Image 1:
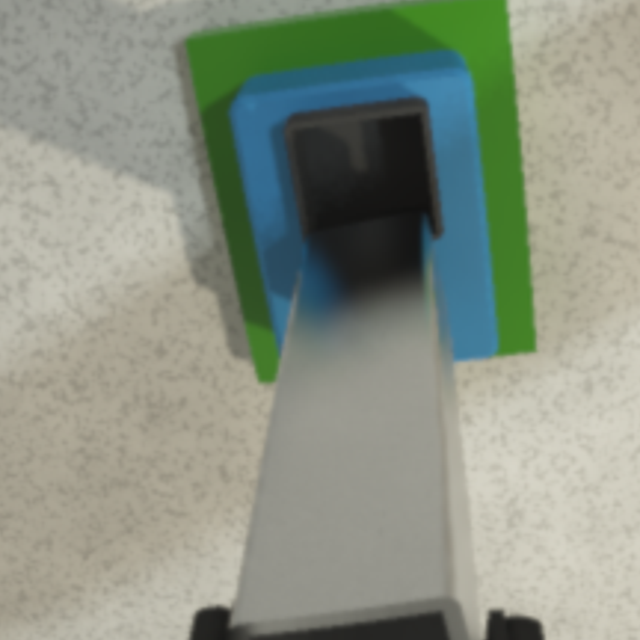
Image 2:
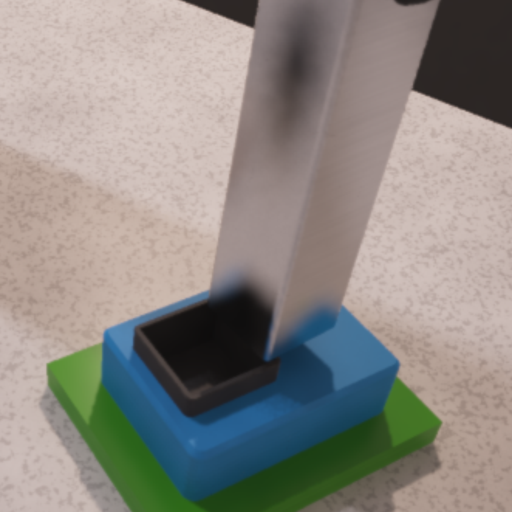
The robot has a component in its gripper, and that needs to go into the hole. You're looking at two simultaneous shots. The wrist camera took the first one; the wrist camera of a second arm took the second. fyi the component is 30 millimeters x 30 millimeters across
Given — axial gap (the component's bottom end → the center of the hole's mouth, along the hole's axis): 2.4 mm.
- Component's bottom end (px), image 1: [377, 277]
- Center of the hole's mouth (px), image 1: [365, 182]
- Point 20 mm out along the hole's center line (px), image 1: [363, 213]
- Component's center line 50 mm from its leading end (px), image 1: [374, 388]
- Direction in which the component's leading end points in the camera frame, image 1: [0.00, -0.45, 0.89]
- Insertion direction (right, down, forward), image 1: [0.00, -0.44, 0.90]
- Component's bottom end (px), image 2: [270, 313]
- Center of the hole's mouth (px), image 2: [206, 343]
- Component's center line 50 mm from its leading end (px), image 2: [302, 185]
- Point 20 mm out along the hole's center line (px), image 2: [214, 297]
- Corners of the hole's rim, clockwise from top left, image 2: [139, 328], [220, 297], [276, 359], [192, 395]
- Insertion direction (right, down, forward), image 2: [-0.04, 0.69, 0.72]
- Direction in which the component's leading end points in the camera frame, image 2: [-0.05, 0.69, 0.72]
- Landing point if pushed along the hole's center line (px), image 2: [269, 318]
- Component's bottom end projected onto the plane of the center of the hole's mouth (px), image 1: [377, 273]

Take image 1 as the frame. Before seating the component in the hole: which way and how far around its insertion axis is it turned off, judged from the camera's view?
counterclockwise 5°

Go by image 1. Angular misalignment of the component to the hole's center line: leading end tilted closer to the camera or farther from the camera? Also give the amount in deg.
Closer, 1°

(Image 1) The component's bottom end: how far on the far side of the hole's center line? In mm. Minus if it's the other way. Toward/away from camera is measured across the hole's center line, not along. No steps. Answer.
+23

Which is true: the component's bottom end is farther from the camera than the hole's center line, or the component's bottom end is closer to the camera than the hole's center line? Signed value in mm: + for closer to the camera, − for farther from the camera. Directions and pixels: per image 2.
-16

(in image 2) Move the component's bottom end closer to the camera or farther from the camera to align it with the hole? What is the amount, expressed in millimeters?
Closer, 16 mm

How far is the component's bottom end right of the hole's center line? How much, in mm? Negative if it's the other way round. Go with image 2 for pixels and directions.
+18

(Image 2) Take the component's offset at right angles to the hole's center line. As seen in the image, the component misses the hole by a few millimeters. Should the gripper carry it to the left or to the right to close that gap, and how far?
To the left, 18 mm
